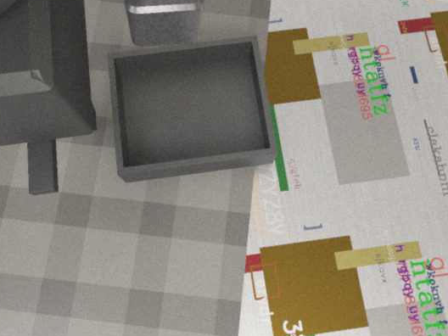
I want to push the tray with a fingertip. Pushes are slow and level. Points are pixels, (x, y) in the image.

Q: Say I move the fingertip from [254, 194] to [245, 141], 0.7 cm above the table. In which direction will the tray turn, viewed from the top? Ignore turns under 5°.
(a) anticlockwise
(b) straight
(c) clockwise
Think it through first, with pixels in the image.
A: In the image, it goes mostly up.
The center of mass is at [191, 111].
The push's line passes right of the center of mass.
Pushing up, right of the center of mass, turns it counterclockwise.
Answer: a
